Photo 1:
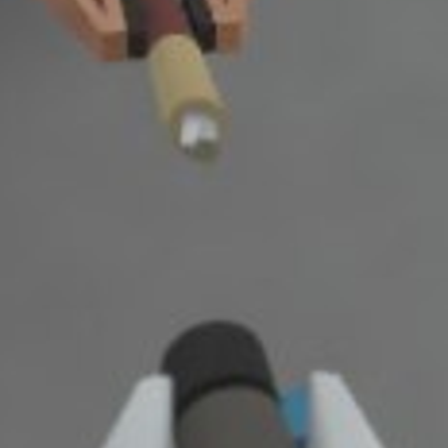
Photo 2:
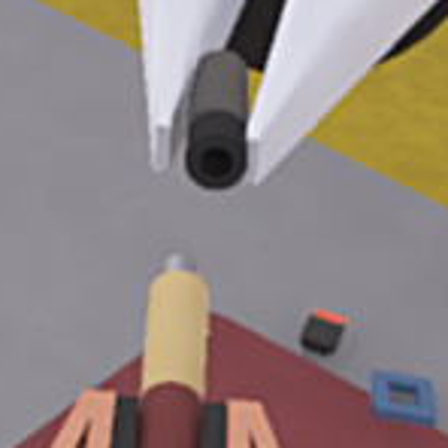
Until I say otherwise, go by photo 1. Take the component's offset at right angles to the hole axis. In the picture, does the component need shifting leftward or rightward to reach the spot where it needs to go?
It needs shifting leftward.

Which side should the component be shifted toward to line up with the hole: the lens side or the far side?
the far side
